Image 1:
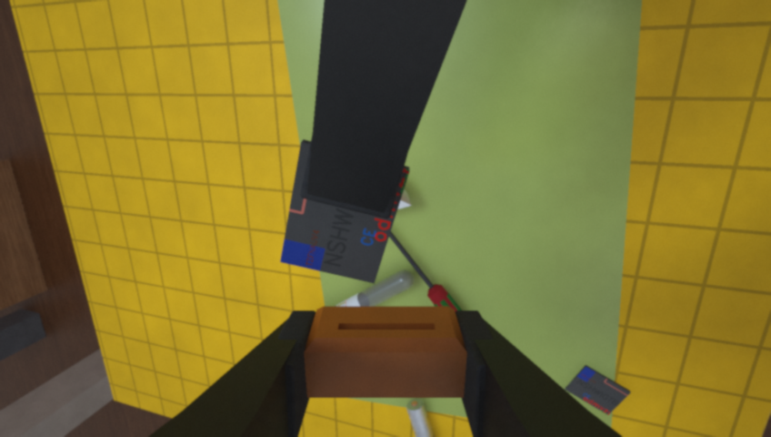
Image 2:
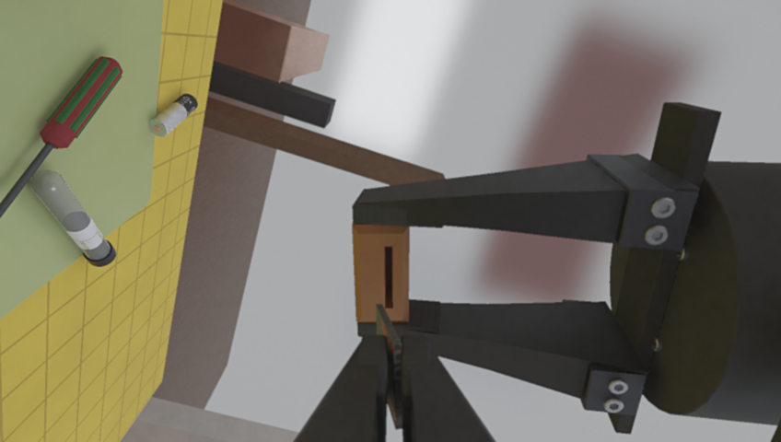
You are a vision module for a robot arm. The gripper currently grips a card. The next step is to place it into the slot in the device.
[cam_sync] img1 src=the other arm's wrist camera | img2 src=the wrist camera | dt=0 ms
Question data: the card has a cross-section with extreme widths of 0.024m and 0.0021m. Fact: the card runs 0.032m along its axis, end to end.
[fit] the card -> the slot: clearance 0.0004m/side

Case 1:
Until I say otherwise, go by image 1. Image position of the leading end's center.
[328, 271]

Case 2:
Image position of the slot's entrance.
[386, 326]

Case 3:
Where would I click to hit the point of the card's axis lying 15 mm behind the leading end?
[340, 220]

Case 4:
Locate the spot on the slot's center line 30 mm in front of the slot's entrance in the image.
[386, 215]

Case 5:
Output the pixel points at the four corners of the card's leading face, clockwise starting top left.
[282, 257], [374, 279], [374, 284], [280, 262]

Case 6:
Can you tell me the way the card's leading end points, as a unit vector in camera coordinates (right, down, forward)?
[-0.26, 0.85, 0.47]

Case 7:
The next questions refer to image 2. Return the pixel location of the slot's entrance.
[388, 278]

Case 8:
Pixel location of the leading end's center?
[379, 338]

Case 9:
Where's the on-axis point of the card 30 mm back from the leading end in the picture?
[396, 382]

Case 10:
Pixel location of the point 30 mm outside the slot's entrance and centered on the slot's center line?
[387, 330]

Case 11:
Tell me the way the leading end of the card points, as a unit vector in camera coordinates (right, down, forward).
[-0.17, -0.12, 0.98]

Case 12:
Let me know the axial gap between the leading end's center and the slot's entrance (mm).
14.3 mm

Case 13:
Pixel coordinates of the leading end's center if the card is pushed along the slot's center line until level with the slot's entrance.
[381, 313]

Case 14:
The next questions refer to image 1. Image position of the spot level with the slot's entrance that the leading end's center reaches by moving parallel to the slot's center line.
[330, 320]

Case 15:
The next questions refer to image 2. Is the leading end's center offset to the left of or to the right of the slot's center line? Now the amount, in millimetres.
left, 2.3 mm

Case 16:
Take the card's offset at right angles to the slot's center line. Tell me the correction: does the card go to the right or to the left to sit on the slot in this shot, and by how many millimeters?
To the right, 2.3 millimeters

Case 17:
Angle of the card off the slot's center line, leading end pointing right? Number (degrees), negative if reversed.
-10

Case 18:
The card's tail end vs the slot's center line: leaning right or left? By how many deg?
right, 10°

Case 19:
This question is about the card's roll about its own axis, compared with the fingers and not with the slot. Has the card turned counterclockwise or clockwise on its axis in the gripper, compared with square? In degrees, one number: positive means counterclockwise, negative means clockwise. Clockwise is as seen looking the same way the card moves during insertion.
1

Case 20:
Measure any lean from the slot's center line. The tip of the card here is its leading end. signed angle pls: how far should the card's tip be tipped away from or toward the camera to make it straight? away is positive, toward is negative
-16°

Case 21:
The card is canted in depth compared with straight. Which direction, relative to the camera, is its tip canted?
Away from the camera

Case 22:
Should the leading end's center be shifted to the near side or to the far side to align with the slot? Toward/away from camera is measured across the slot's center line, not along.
near side

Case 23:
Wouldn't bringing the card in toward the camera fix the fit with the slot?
Yes

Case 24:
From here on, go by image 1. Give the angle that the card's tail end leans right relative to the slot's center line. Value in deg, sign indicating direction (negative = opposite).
14

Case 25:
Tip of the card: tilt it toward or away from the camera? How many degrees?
Toward, 12°
